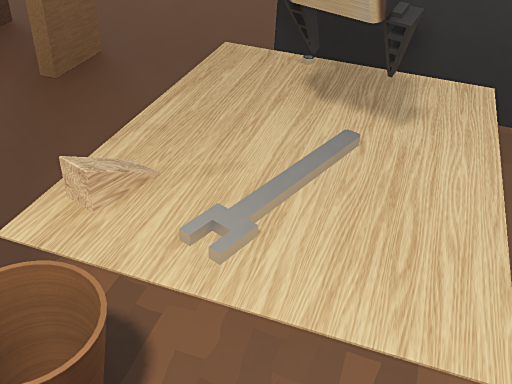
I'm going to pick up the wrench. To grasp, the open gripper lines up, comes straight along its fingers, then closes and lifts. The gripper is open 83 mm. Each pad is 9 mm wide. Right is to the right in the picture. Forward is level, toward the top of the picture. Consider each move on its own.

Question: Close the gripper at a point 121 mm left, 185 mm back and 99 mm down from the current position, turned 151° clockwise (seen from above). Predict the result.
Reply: It swings in the fingers, since they grip too far from its center of mass.

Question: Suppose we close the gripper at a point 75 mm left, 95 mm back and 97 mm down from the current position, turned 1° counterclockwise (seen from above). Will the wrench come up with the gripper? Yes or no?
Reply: Yes

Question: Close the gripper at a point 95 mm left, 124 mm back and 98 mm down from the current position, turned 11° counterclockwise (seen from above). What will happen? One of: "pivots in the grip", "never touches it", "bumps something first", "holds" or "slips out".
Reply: pivots in the grip
